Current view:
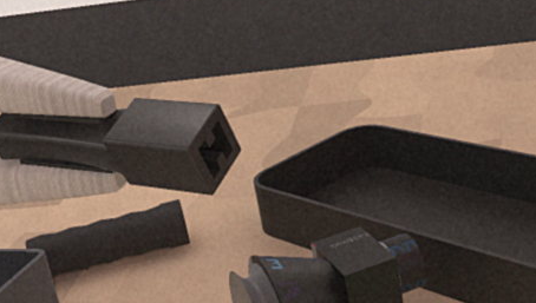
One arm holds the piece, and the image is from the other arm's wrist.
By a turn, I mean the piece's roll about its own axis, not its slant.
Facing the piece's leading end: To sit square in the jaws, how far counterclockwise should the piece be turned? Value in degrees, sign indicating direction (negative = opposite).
-22
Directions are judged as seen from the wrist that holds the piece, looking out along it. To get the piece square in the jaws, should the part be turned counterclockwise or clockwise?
Counterclockwise
